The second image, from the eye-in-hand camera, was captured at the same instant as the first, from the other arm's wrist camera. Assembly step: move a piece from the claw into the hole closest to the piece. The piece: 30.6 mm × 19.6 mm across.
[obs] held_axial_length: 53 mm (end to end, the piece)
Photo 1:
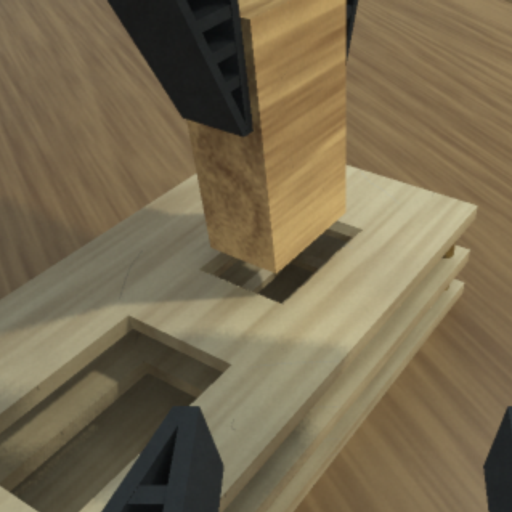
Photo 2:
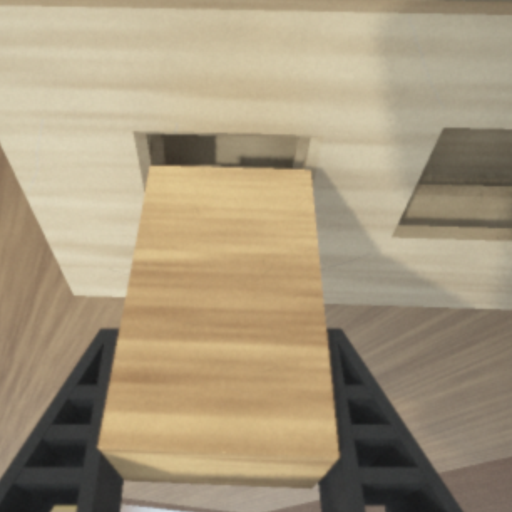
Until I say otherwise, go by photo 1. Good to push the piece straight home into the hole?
Yes. It's lined up and straight, so guide it straight in.
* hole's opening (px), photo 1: (283, 248)
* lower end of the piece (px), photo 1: (280, 229)
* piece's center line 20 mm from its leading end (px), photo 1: (273, 154)
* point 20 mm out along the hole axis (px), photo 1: (277, 178)
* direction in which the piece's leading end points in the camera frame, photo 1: [-0.01, 0.68, 0.73]
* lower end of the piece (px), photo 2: (229, 205)
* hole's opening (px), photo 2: (227, 184)
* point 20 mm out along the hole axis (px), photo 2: (223, 257)
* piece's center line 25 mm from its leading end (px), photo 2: (224, 306)
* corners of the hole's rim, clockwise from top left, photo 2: (144, 139), (311, 144), (296, 222), (157, 218)
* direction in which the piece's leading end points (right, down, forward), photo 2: [0.04, -0.84, 0.54]
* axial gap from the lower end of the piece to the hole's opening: 0.0062 m
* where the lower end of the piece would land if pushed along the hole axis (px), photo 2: (230, 184)
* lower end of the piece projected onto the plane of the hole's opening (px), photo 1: (282, 250)
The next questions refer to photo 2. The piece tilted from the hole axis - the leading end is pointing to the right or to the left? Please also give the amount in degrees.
0.1° right
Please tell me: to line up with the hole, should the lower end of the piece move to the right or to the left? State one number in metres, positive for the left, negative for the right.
0.0006
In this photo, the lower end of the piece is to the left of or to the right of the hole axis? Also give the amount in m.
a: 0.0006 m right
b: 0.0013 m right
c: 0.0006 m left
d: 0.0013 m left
a
